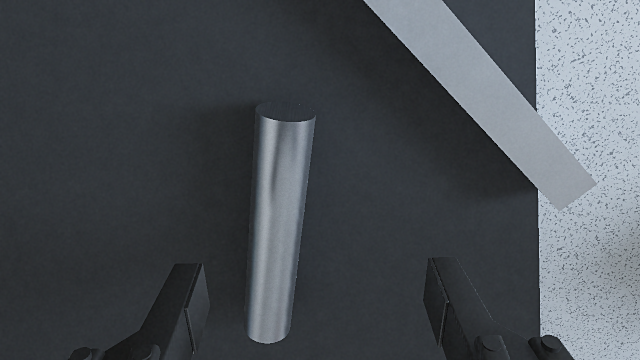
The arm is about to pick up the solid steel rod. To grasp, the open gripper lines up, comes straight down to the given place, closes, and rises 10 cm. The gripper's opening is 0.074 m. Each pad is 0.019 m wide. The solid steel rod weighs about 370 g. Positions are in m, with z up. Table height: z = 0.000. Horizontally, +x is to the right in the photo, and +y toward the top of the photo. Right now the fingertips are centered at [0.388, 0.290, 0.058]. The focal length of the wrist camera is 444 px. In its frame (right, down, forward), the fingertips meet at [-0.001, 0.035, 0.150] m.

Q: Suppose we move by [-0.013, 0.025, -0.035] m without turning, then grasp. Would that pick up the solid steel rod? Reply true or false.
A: false

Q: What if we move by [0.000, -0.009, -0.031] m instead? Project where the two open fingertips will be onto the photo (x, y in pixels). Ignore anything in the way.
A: [224, 251] and [404, 246]

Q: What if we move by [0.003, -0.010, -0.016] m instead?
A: [225, 277] and [419, 272]
